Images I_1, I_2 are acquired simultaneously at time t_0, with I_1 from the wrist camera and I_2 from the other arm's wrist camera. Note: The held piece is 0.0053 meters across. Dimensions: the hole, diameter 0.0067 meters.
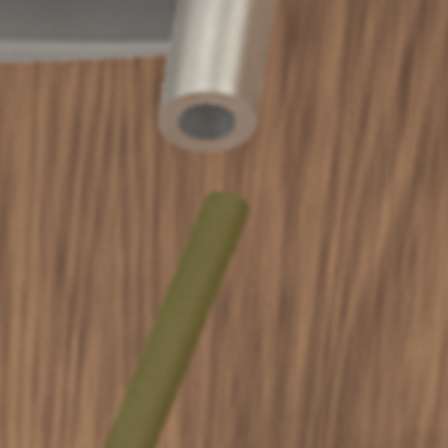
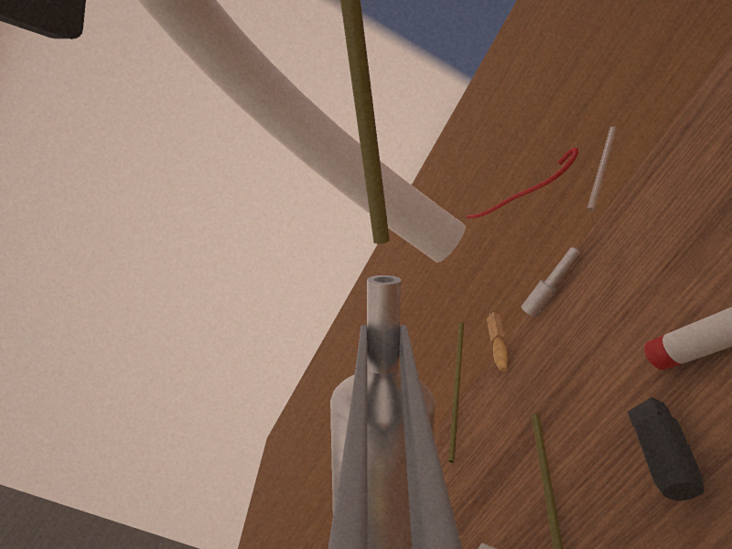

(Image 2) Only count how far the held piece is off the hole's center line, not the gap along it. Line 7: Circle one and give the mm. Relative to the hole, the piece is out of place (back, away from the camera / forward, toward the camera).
Back, away from the camera, 4.4 mm

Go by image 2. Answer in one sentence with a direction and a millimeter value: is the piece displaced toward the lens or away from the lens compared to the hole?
It is displaced 4.4 mm away from the lens.

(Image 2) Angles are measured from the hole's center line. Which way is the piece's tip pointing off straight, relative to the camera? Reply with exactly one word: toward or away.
away

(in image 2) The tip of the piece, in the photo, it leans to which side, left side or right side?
right

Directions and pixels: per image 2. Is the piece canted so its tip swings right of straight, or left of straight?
Right

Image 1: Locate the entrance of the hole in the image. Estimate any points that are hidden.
[206, 122]

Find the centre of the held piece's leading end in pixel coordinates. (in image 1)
[226, 207]

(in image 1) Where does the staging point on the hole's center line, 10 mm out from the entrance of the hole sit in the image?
[193, 202]

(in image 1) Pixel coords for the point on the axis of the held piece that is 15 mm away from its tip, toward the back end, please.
[179, 323]

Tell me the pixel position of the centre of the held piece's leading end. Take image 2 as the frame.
[381, 240]

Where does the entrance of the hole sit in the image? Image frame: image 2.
[384, 279]

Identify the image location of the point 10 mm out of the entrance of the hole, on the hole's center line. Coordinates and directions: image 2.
[384, 249]

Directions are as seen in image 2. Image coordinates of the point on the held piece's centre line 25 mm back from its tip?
[371, 164]

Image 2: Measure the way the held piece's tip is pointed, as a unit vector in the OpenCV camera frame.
[0.13, 0.90, 0.41]

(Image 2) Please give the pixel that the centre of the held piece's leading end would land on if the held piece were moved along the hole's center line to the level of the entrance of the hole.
[381, 276]

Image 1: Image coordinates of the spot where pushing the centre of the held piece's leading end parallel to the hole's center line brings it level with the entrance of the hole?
[241, 109]

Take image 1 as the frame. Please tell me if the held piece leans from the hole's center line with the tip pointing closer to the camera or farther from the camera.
Farther

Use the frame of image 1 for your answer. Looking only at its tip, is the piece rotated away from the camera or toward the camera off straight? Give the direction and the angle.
Away from the camera, 3°
